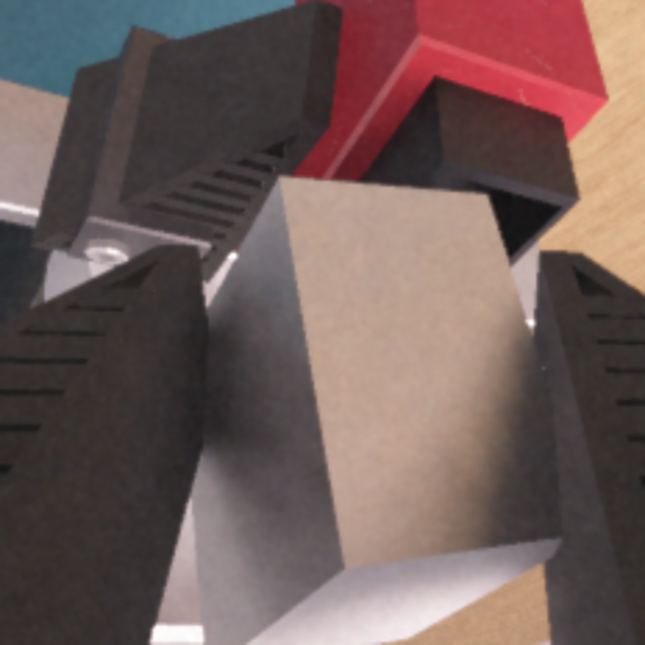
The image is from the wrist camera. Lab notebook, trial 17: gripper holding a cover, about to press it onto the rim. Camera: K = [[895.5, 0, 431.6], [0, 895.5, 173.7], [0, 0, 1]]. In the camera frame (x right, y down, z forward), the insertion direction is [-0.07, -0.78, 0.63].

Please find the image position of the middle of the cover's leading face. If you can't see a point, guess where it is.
(321, 279)
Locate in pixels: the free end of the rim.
(445, 256)
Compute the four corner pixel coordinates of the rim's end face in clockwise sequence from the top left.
(443, 160), (580, 199), (446, 330), (326, 305)
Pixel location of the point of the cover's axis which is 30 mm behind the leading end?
(382, 606)
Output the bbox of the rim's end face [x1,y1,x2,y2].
[326, 160, 580, 330]
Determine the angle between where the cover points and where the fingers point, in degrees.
31°
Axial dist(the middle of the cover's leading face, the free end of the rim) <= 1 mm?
No
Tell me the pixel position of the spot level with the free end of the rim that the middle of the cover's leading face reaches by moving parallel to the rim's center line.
(322, 223)
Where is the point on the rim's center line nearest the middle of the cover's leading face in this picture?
(450, 310)
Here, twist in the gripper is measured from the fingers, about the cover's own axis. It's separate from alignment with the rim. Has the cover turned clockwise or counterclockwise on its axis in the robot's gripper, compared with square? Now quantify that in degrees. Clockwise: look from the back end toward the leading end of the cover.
Clockwise, 27°
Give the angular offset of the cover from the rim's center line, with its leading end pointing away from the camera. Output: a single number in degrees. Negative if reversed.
-5
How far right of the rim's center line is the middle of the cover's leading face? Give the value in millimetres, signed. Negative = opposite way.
-12.9
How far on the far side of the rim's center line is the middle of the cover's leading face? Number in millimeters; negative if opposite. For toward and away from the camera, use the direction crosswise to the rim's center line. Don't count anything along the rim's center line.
-7.3
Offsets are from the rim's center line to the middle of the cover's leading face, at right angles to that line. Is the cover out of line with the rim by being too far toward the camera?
Yes
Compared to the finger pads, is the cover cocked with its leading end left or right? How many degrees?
Left, 14°
